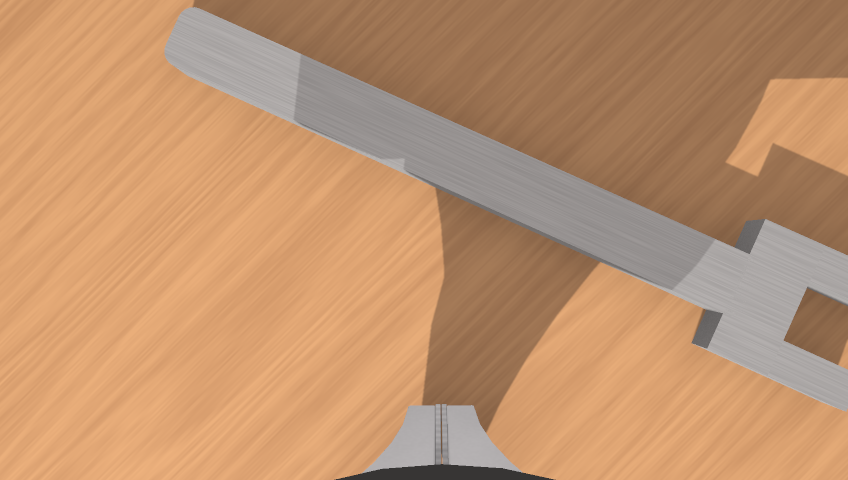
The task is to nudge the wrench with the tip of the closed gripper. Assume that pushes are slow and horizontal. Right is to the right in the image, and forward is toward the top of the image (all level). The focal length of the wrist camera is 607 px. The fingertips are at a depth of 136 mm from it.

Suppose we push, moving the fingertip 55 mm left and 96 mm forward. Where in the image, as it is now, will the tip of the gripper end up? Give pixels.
(200, 15)

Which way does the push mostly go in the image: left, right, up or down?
up

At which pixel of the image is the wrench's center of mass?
(546, 201)

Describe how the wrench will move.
It slides, and turns clockwise by about 10° (seen from above).

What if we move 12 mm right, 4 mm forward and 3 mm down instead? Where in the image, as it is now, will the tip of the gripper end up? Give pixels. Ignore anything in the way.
(496, 416)
